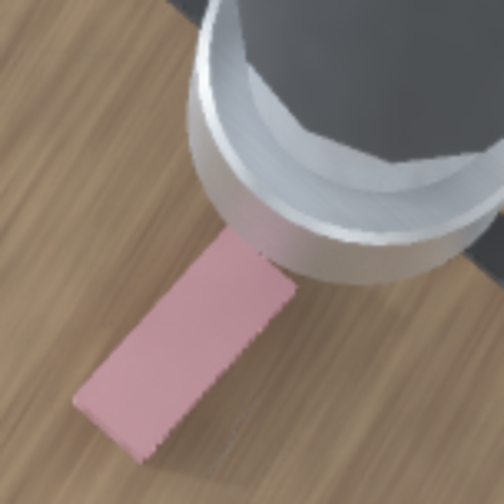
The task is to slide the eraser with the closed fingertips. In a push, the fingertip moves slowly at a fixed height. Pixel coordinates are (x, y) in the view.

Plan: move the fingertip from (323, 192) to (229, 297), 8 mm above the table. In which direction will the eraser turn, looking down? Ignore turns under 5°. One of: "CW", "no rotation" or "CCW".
no rotation
